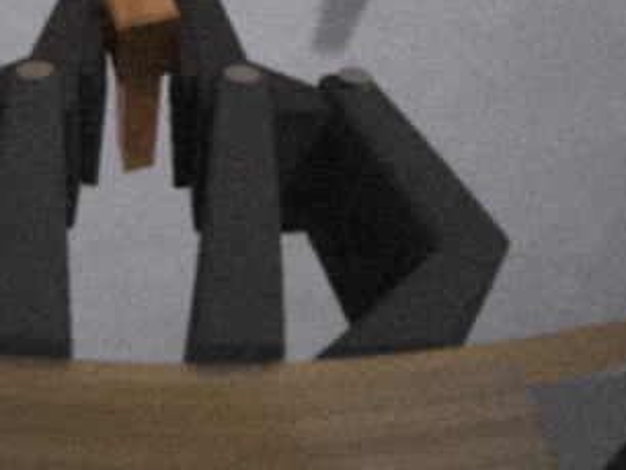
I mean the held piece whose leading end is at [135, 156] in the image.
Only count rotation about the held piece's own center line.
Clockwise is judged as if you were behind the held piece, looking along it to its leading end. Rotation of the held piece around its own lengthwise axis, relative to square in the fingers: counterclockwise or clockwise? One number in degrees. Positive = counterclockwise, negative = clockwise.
16
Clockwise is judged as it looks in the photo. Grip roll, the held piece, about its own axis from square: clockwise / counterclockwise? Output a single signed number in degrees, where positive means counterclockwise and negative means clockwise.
16
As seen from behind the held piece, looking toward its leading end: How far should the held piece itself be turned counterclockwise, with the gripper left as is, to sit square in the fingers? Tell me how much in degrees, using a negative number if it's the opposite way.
-16
